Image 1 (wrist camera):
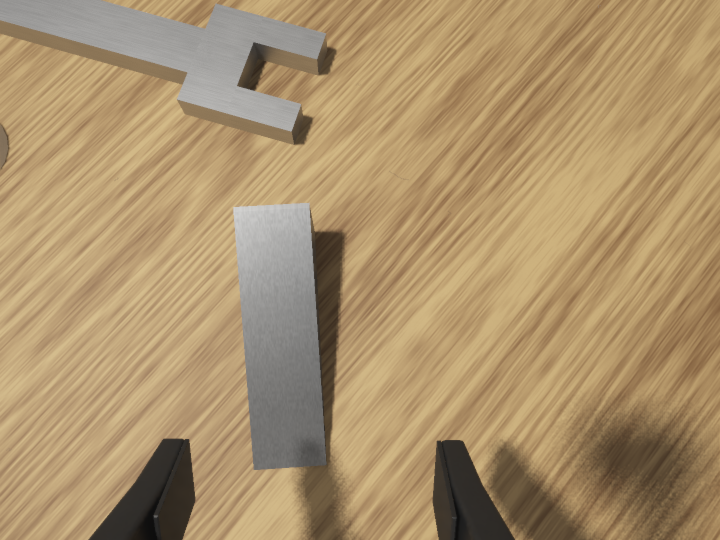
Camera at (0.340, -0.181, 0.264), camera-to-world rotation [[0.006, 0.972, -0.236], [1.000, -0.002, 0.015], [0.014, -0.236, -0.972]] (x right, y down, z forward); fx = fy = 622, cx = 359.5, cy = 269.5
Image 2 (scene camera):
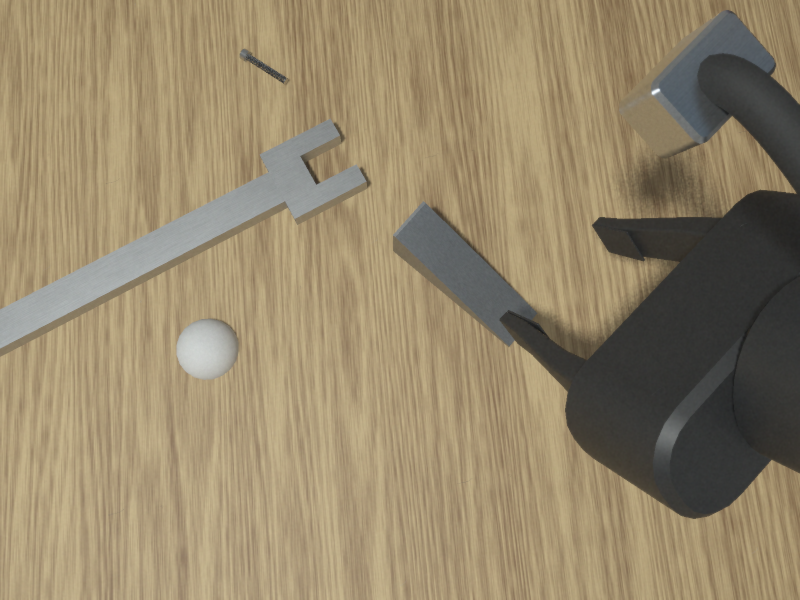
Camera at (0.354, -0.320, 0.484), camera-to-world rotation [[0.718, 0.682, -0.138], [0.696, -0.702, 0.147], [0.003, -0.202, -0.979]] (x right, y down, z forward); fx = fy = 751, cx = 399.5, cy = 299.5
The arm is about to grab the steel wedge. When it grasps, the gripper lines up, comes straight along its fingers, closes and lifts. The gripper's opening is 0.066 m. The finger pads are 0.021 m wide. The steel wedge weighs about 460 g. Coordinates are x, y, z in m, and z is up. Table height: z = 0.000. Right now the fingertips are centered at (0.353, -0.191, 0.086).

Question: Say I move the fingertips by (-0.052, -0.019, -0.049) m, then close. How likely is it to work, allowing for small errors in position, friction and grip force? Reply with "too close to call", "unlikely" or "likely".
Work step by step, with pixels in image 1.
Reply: Open fingertips: (181, 313) and (360, 314)
Their height above the table: 0.037 m
Way in: clear.
Between the pads: nothing. They close 0.010 m short of it.
Answer: unlikely
